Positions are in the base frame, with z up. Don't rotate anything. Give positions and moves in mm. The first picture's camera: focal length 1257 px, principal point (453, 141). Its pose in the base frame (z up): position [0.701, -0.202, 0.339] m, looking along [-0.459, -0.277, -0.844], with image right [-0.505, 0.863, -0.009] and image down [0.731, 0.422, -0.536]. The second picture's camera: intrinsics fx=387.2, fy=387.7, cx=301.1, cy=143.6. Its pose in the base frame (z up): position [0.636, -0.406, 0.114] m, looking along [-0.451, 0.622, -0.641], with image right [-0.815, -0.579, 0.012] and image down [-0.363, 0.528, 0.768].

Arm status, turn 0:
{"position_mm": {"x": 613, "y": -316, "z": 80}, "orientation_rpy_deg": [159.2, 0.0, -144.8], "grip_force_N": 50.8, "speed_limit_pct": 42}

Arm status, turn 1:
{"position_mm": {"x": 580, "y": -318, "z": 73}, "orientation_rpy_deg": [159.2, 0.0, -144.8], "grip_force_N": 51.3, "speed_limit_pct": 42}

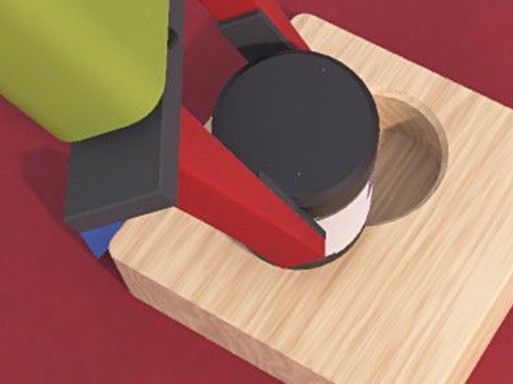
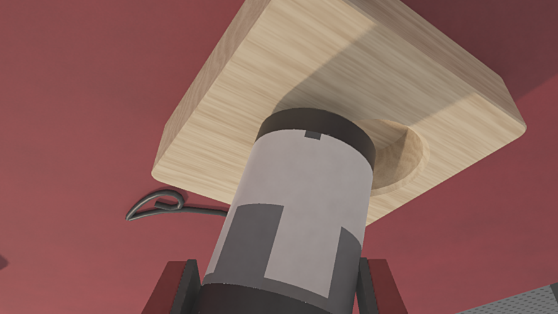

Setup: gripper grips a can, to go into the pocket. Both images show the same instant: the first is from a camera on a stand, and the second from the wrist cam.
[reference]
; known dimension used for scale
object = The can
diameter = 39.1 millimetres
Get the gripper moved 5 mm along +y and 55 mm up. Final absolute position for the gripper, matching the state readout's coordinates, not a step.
{"x": 580, "y": -313, "z": 128}
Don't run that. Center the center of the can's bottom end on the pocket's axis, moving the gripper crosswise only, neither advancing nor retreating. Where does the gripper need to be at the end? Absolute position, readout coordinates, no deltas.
{"x": 554, "y": -313, "z": 73}
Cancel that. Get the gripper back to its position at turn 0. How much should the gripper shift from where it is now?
{"x": 33, "y": 2, "z": 7}
